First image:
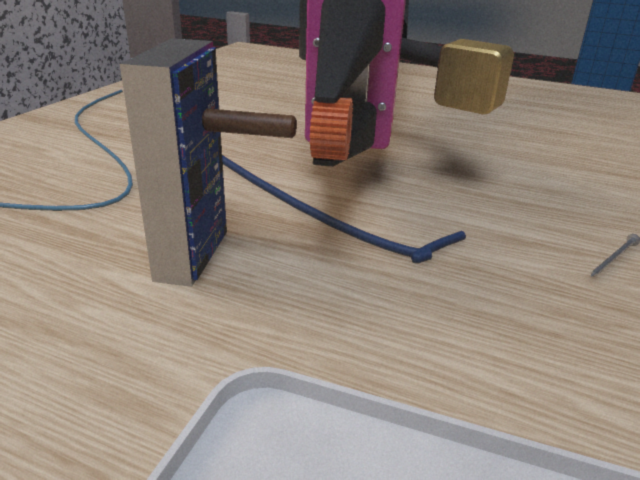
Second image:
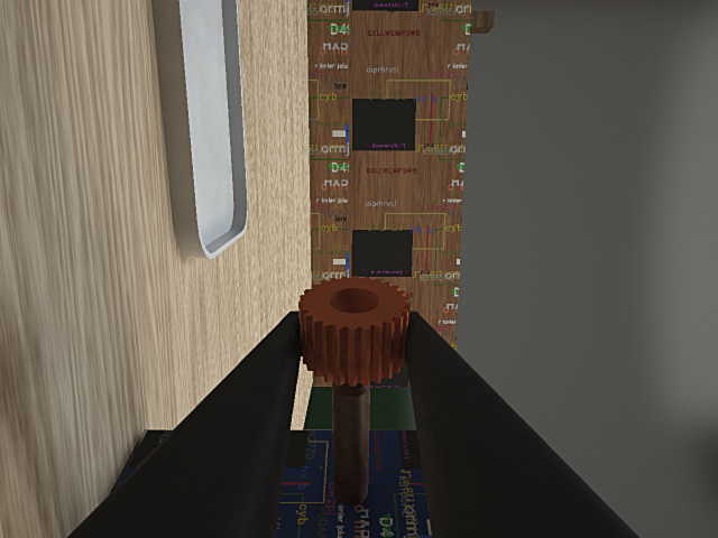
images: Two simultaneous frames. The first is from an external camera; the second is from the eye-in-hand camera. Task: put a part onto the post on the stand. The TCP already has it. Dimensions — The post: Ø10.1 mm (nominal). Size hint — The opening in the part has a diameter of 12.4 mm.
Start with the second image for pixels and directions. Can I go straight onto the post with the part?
Yes. It's lined up and straight, so push it straight on.
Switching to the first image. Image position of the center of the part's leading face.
[314, 127]
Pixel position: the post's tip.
[295, 127]
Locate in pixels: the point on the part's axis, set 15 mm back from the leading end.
[348, 129]
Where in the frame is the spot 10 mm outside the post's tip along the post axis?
[317, 129]
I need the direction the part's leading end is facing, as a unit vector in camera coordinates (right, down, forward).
[-0.99, -0.10, 0.12]
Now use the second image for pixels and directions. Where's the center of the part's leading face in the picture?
[354, 352]
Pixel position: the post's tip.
[351, 380]
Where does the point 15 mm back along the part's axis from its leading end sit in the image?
[354, 300]
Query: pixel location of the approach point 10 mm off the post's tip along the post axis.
[351, 348]
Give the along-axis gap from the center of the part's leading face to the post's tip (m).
0.009 m
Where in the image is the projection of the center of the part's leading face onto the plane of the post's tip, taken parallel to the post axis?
[354, 380]
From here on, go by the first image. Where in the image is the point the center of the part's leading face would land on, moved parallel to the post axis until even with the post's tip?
[295, 125]
